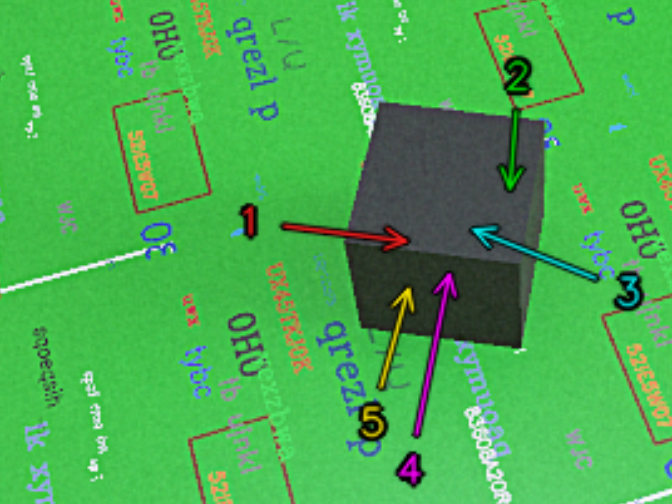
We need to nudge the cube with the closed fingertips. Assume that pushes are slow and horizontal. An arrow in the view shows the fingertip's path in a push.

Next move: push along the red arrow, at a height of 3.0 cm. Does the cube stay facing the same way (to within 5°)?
No
